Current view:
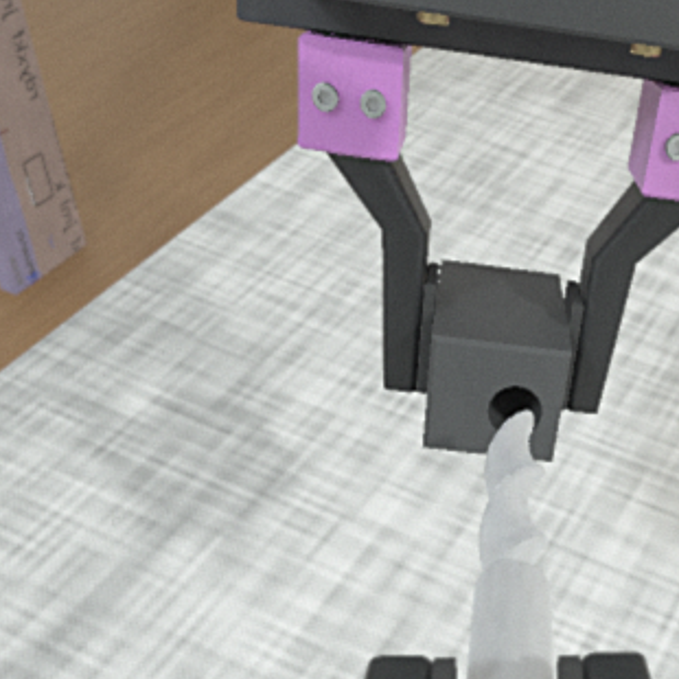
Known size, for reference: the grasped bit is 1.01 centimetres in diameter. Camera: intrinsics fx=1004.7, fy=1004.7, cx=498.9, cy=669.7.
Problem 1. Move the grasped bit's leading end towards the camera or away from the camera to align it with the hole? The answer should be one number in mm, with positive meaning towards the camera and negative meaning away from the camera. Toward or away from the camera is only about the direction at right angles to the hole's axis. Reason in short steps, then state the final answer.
Leading end at (515, 435), hole at (514, 411)
Gap along the axis ≈ 15.0 mm
Pushed straight in, it lands at (514, 399)
Its miss has a component of 11.9 px towards the camera
Scale that way ≈ 4.94 px/mm
Offset = 11.9 / 4.94 = 2.4 mm
Answer: -2.4

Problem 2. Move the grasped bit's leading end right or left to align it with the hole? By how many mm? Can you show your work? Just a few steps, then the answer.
Leading end at (515, 435), hole at (514, 411)
Gap along the axis ≈ 15.0 mm
Pushed straight in, it lands at (514, 399)
Its miss has a component of 0.1 px left
Scale that way ≈ 5.25 px/mm
Offset = 0.1 / 5.25 = 0.0 mm
Answer: 0.0 mm

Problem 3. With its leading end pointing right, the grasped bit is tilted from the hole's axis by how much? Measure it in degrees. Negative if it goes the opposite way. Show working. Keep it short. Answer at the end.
Leading end at (515, 435)
50 mm back along its center line: (512, 565)
If it were straight, that would be at (521, 595)
The difference has a component of 7.6 px left
At about 7.24 px/mm, that's 7.6 / 7.24 = 1.0 mm
Its back end leans asin(1.0 / 50) = 1° that way, so its leading end points right
Answer: 1

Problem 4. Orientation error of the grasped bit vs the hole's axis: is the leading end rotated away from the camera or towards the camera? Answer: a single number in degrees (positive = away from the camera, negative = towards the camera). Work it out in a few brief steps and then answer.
If it were straight, the grasped bit would be seen about 26° from end-on
It's seen about 20° from end-on
Its back end leans 26 - 20 = 6° towards the camera, so its leading end points away from the camera
Answer: 6

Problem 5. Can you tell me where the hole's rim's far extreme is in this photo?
(515, 436)

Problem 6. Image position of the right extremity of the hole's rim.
(542, 410)

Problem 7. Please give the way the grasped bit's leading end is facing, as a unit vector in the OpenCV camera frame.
[0.02, -0.55, 0.83]
